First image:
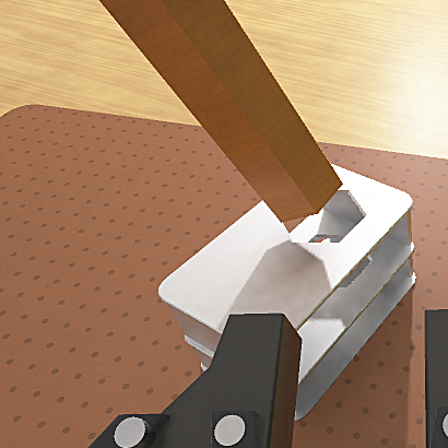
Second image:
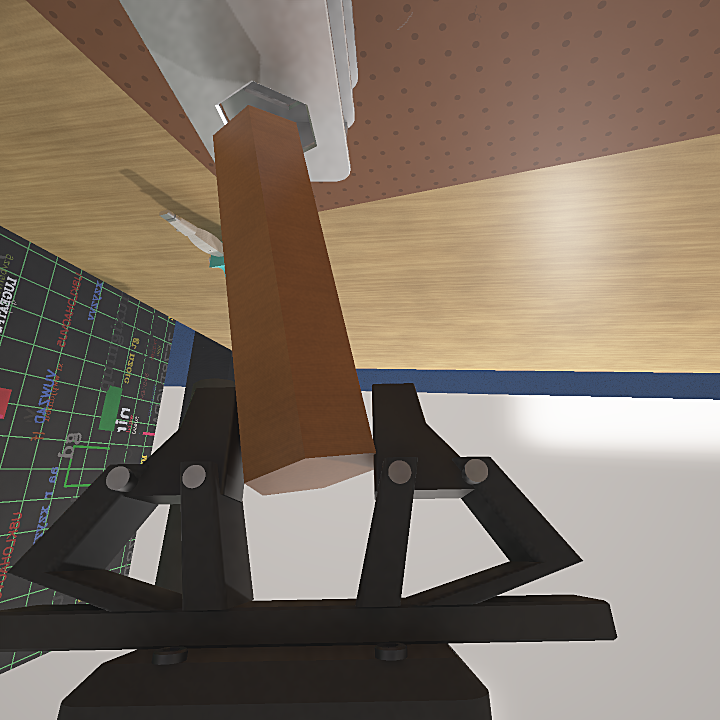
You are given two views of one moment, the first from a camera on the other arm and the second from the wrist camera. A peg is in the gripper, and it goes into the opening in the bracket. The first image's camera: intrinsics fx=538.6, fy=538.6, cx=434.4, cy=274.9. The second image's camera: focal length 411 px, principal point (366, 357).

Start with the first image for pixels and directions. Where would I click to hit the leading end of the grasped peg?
(307, 193)

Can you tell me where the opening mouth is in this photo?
(321, 215)

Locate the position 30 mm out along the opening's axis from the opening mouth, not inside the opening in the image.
(309, 153)

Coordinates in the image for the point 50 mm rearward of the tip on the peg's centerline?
(225, 80)

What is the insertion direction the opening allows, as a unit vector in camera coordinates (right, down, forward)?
[0.00, 0.67, 0.74]

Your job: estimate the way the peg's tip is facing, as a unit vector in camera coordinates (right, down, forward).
[0.35, 0.61, 0.71]

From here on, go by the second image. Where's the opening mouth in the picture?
(268, 126)

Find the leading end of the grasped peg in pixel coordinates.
(260, 150)

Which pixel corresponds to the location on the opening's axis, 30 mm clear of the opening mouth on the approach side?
(258, 198)

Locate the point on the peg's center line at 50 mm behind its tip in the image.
(279, 261)

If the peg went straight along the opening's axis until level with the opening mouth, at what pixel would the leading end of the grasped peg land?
(265, 116)

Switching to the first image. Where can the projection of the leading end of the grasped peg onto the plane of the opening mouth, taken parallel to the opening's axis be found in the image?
(313, 221)

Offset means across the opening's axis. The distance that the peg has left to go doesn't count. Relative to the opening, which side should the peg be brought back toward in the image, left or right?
Right

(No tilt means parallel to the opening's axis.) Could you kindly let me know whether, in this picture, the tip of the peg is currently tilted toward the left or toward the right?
The tip is tilted toward the right.

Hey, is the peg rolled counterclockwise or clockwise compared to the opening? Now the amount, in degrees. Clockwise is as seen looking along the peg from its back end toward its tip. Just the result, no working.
Clockwise, 4°

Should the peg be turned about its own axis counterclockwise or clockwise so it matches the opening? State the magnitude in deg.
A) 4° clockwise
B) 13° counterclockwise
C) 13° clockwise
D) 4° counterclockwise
D

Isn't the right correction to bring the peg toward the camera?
No

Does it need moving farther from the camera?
Yes.

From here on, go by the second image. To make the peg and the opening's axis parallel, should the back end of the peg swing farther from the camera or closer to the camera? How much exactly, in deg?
Farther, 18°

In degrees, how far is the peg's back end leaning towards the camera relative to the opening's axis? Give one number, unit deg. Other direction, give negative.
18
